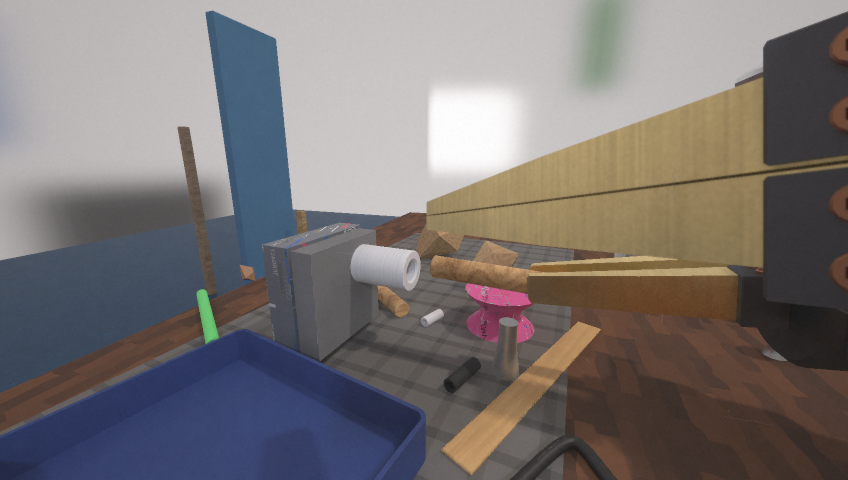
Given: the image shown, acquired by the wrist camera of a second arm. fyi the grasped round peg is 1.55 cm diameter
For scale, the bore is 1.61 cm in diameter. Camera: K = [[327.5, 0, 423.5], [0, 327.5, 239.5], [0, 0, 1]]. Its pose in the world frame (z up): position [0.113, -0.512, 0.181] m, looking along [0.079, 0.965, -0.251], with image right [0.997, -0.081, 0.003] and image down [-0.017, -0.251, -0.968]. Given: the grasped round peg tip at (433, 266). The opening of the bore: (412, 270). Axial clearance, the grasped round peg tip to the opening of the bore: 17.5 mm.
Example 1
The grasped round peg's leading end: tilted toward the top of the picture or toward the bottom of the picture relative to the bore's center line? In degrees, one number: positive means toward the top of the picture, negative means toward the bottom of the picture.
1
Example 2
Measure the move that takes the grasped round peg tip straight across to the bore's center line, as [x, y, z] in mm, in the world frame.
[0.8, 1.5, -6.9]
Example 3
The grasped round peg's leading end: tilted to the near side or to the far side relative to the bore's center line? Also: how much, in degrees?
near side, 4 degrees
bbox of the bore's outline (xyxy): [407, 260, 416, 281]
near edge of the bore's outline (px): (407, 270)
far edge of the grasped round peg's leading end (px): (435, 266)
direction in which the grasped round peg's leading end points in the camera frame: [-0.93, -0.13, 0.34]
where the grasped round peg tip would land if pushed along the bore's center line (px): (411, 262)
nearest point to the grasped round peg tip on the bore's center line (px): (433, 274)
